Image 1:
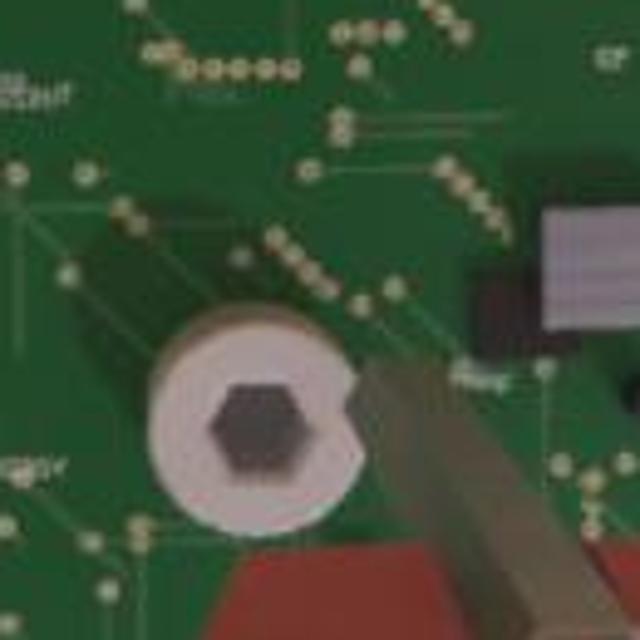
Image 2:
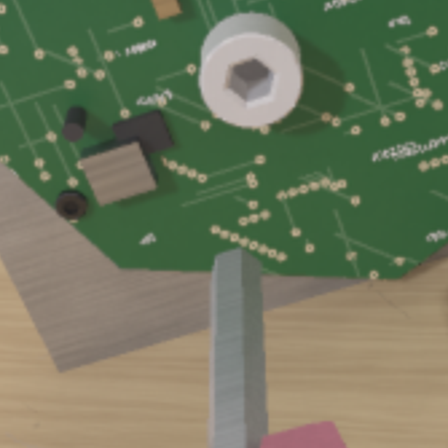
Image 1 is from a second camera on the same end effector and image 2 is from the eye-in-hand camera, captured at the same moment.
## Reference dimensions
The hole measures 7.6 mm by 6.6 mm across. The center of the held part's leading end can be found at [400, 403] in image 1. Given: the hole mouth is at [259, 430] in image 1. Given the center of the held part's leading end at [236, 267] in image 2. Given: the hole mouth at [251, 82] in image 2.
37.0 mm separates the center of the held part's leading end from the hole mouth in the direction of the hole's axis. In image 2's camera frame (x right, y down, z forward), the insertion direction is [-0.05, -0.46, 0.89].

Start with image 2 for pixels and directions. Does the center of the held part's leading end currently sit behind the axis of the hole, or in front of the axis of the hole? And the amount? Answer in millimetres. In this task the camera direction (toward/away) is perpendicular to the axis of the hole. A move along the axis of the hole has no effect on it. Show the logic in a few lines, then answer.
Image 2: tip at [236, 267], hole at [251, 82]
Image 1: tip at [400, 403], hole at [259, 430]
Let g be the gap along the axis, d the offset away from image 2's camera, and s the offset to the right in image 2
s ≈ -2.9 mm
In image 2 it looks 24.5 mm out along the axis: 0.41 g + 0.91 d + 0.02 s = 24.5
In image 1 it looks 0.9 mm out along the axis: 0.21 g - 0.81 d - 0.54 s = 0.9
Solving: g = 36.9 mm, d = 10.4 mm
Answer: behind, 10.4 mm
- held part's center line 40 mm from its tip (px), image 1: [511, 585]
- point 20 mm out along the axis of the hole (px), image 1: [277, 492]
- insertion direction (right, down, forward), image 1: [0.00, -0.01, 1.00]
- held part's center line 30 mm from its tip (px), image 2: [237, 410]
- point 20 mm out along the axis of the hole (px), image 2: [254, 140]
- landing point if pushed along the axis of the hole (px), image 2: [234, 142]
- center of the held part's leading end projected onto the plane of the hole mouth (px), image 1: [340, 306]
